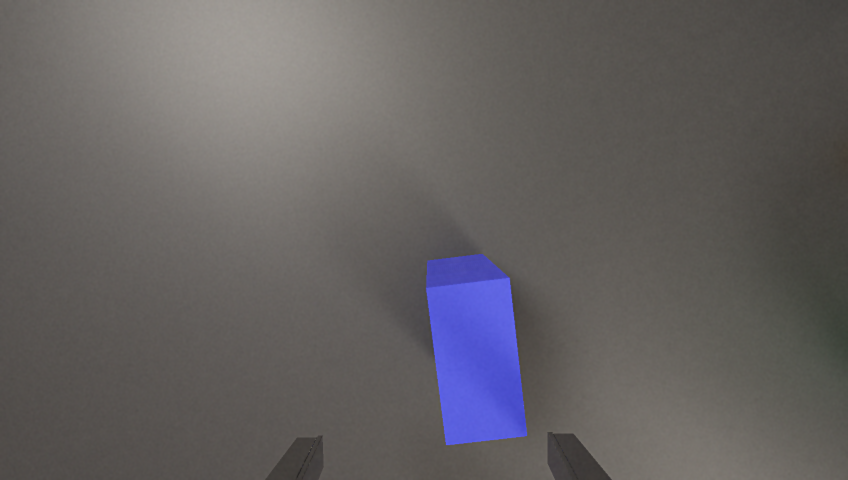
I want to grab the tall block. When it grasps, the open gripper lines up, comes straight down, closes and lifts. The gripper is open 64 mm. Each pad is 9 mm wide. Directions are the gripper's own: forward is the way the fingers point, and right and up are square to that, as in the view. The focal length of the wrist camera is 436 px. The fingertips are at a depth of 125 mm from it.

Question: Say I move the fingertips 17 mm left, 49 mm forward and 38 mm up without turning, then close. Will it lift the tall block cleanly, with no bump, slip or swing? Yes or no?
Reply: No

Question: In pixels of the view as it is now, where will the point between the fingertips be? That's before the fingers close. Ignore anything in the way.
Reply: (388, 286)

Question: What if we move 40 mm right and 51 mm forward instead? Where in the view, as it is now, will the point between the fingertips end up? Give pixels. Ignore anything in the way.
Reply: (532, 376)

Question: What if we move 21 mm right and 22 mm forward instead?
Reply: (495, 411)

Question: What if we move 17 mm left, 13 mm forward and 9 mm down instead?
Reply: (382, 455)

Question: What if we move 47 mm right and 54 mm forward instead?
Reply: (549, 374)

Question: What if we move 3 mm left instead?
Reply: (423, 449)

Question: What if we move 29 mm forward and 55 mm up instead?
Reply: (430, 248)
